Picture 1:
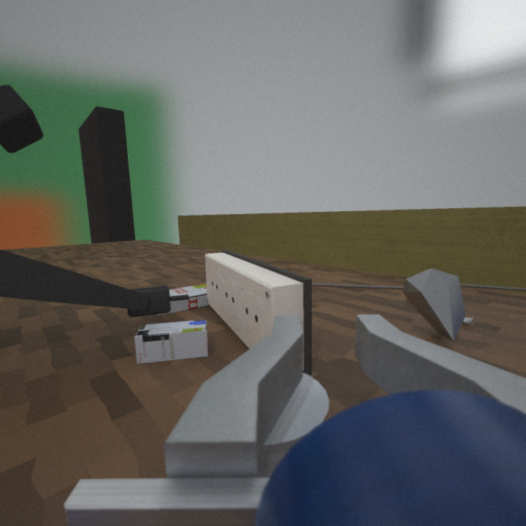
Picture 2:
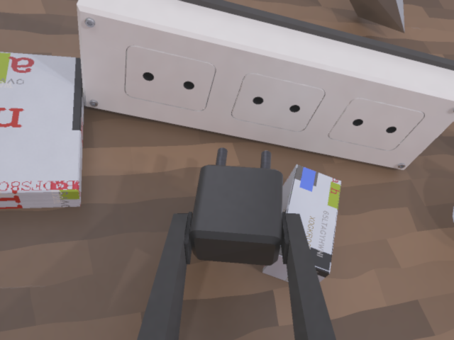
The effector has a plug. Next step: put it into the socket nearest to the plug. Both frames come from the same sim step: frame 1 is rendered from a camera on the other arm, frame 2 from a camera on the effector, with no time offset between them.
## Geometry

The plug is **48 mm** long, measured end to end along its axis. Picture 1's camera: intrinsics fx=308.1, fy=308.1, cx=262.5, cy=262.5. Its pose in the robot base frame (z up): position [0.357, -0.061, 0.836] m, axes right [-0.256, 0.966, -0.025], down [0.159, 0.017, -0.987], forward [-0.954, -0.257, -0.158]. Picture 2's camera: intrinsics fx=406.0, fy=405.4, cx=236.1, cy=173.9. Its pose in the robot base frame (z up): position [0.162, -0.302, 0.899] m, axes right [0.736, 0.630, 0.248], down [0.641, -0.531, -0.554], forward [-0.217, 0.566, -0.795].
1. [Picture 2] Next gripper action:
Tilt the plug's rear end 2° right, pivoting on its tip. Roll it 14° clockwise, as seen from its rear end. Move the plug 14.6 mm right and 5.4 mm farther from the camera. Then guide it straight in.

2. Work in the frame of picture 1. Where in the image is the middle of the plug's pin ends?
(187, 296)

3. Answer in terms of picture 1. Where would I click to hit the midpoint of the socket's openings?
(229, 297)

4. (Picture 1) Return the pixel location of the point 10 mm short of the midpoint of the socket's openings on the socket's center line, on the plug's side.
(218, 298)

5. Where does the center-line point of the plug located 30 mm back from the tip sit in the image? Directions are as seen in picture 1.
(151, 300)

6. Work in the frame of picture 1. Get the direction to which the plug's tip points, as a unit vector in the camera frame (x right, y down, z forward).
[0.94, -0.07, 0.34]

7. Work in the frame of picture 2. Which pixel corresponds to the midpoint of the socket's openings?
(276, 104)

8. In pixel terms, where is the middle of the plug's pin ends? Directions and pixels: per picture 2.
(244, 151)

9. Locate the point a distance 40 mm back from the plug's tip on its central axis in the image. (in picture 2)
(236, 233)

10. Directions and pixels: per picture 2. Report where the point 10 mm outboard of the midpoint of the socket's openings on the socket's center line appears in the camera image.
(276, 119)

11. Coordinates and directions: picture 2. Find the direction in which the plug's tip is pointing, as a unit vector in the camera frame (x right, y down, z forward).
[0.09, -0.80, 0.59]

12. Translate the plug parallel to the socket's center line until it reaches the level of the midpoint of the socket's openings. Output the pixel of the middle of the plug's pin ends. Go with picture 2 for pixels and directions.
(246, 96)

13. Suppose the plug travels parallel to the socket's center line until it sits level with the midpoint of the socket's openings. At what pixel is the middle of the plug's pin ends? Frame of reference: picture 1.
(224, 292)
